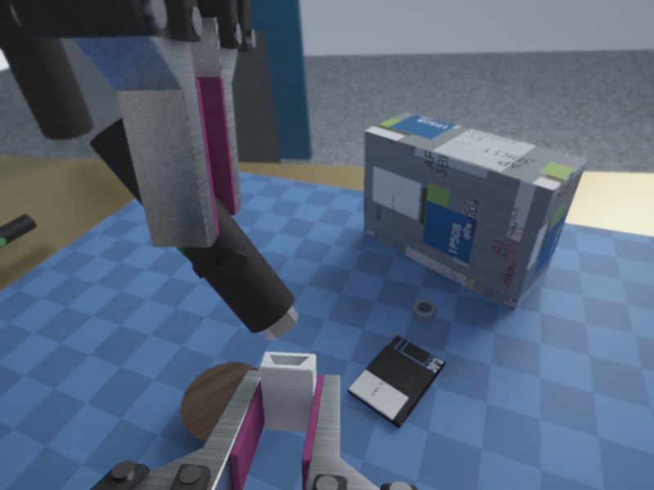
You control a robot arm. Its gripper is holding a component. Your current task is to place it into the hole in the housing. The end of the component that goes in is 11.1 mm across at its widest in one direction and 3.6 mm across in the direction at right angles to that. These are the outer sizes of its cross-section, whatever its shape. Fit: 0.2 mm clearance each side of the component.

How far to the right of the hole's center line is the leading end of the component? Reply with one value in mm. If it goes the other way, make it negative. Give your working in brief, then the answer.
Tip at (285, 329), hole at (288, 360)
Gap along the axis ≈ 10.5 mm
Pushed straight in, it lands at (287, 360)
Its miss has a component of 0.6 px to the left
Scale that way ≈ 3.51 px/mm
Offset = 0.6 / 3.51 = 0.2 mm
Answer: -0.2
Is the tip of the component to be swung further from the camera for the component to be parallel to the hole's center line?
Yes
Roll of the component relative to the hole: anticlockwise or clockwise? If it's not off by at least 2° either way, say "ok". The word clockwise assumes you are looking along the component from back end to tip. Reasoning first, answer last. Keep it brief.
Across its tip, its midline runs from (271, 341) to (299, 317)
Matched to the hole, that would run from (271, 336) to (300, 322)
So it's rolled about 32° anticlockwise
Answer: Anticlockwise
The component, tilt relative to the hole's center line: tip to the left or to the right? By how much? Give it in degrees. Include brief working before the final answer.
Tip at (285, 329)
50 mm back along its center line: (163, 180)
If it were straight, that would be at (273, 146)
The difference has a component of 116.5 px to the left
At about 4.4 px/mm, that's 116.5 / 4.4 = 26.5 mm
Its back end leans asin(26.5 / 50) = 32° that way, so its tip points to the right
Answer: Right, 32°
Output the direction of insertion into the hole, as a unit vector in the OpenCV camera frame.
[0.01, 0.92, 0.40]
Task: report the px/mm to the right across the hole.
3.5
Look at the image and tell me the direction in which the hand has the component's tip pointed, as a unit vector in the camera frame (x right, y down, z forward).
[0.55, 0.77, 0.32]
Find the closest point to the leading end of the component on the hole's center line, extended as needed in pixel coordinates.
(286, 329)
